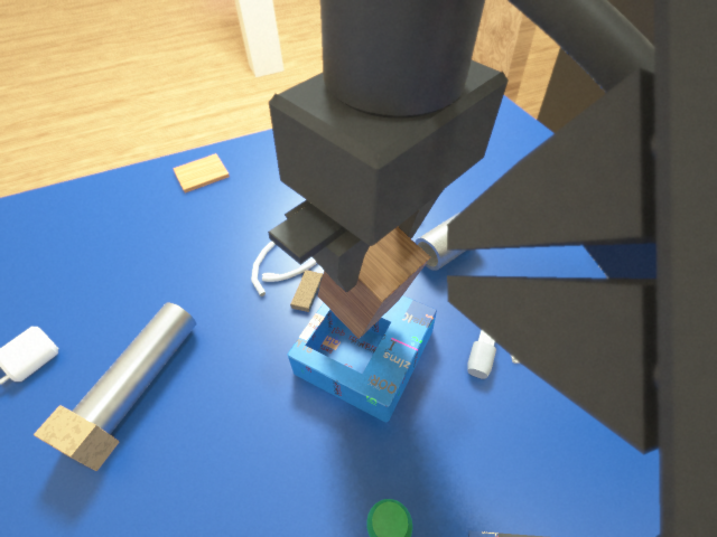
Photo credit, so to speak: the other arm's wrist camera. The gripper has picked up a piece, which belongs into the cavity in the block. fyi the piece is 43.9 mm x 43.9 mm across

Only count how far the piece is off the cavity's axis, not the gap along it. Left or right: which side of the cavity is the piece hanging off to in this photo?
right
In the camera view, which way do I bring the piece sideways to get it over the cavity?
To the left
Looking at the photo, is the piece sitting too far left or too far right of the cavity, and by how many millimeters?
Too far right, 9 mm
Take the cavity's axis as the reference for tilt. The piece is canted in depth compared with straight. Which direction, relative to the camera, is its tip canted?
Away from the camera
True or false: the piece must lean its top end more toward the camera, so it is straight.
False
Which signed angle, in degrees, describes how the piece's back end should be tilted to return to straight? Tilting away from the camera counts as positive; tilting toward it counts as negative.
+15.0°
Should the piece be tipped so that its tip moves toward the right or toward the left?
Its tip should move toward the right.
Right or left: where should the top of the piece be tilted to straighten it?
left
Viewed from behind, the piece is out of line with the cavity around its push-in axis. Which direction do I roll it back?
Counterclockwise
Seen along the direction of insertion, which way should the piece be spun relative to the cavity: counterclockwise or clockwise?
It should be spun counterclockwise.
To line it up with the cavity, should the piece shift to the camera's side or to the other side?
the camera's side
